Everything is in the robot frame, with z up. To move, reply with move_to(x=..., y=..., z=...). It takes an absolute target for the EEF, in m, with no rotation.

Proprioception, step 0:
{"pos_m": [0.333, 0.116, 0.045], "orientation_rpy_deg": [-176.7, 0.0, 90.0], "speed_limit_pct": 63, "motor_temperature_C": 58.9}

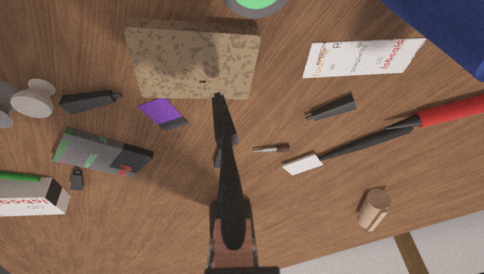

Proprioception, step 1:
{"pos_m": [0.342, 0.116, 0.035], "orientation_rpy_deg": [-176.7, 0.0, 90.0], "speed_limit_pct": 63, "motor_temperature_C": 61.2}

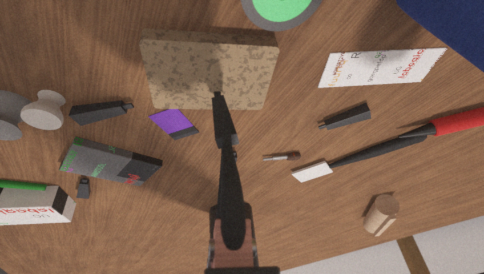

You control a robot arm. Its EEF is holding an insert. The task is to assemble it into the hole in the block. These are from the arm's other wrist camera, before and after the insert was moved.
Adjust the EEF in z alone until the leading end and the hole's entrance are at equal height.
move_to(x=0.342, y=0.116, z=0.034)

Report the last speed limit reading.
63%
